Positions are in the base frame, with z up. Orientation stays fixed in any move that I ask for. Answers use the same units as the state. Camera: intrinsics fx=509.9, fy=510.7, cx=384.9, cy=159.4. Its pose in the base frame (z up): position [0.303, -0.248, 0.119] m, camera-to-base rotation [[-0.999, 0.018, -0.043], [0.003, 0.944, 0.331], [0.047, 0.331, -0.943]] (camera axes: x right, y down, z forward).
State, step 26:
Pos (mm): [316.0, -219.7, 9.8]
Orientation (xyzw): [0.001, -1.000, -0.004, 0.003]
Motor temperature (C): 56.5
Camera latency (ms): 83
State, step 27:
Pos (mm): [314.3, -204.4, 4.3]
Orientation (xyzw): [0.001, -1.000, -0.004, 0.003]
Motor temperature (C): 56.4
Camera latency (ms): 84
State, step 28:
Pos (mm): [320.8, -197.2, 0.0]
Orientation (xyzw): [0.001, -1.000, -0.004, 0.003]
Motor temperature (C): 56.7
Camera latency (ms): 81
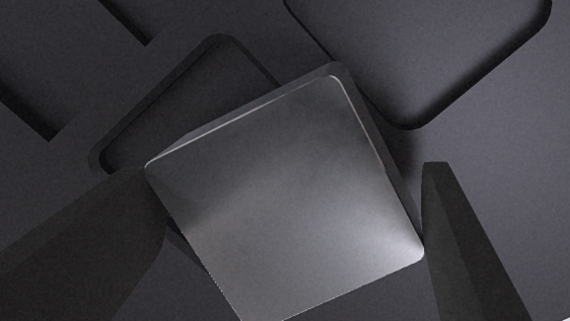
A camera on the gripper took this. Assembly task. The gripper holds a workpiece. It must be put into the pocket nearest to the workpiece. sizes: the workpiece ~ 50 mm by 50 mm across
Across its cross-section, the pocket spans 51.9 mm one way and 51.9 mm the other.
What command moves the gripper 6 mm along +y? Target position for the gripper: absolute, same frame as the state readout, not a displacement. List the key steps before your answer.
Now at [320.8, -197.2, 0.0]
Move by [0.0, 6.0, 0.0]
x: 320.8 + 0.0 = 320.8
y: -197.2 + 6.0 = -191.2
z: 0.0 + 0.0 = 0.0
=> [320.8, -191.2, 0.0]
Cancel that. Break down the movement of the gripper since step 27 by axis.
[6.5, 7.2, -4.3]
